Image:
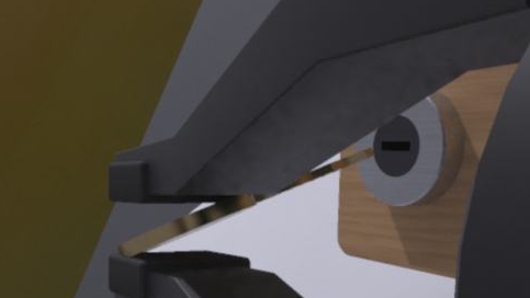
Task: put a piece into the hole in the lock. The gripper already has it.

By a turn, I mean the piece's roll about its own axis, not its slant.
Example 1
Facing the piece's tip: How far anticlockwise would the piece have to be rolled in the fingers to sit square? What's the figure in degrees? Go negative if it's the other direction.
+15.0

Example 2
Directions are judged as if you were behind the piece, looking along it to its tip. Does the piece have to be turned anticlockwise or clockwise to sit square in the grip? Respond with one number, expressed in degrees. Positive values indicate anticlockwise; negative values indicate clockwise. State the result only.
-15.0

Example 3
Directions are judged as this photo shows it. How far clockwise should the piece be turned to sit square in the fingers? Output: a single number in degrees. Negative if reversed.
+15.0
